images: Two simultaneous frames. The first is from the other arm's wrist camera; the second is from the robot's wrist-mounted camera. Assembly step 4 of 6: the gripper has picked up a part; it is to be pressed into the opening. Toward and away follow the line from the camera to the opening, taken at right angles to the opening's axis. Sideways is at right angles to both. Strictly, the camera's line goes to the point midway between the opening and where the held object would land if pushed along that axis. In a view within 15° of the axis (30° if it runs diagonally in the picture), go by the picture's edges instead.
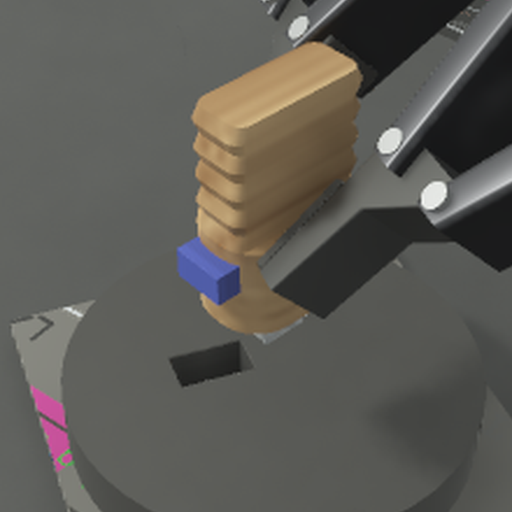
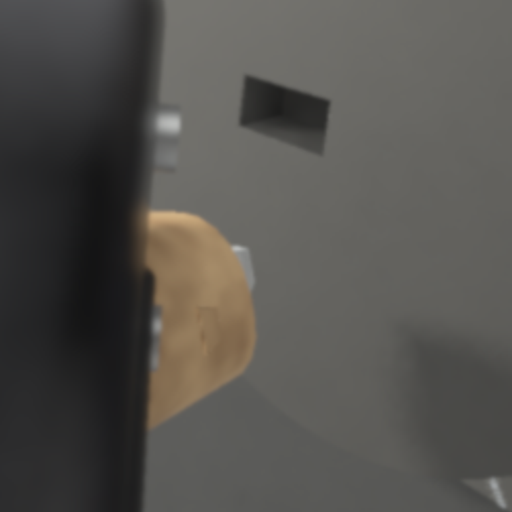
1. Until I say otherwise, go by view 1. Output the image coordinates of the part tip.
(276, 326)
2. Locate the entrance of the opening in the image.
(211, 362)
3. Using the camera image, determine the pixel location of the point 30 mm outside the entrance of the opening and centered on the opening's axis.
(209, 258)
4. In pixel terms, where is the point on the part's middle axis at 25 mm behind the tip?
(277, 230)
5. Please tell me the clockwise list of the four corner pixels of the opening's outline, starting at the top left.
(168, 358), (240, 340), (254, 367), (181, 386)
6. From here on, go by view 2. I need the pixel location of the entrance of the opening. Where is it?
(281, 114)
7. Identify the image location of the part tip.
(225, 262)
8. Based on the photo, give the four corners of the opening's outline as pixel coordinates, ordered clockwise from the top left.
(244, 75), (329, 101), (321, 157), (239, 126)
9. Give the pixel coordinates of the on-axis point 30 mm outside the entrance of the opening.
(146, 150)
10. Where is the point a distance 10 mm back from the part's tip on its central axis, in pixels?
(173, 286)
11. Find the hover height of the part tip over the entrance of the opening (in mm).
21.8
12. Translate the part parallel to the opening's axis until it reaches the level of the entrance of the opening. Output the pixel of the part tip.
(315, 221)
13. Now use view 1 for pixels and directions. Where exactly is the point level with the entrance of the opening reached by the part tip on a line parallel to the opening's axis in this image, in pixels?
(274, 401)
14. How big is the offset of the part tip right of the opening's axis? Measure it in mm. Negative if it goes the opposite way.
13.6
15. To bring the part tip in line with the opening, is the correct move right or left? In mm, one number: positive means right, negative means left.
-13.6
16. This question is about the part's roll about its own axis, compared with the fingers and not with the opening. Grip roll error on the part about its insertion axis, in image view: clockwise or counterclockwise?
counterclockwise
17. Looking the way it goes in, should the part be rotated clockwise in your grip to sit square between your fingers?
Yes
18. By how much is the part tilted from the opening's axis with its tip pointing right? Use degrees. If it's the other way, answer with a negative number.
1
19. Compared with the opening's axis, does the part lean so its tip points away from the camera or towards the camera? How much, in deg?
1 degree away
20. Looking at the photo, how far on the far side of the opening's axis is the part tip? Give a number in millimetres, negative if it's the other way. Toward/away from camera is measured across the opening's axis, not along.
-11.3
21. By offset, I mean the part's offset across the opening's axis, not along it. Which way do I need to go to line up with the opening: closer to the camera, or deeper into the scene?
Deeper into the scene.
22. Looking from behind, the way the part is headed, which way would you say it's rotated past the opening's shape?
Counterclockwise.
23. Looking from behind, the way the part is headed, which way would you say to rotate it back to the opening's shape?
Clockwise.
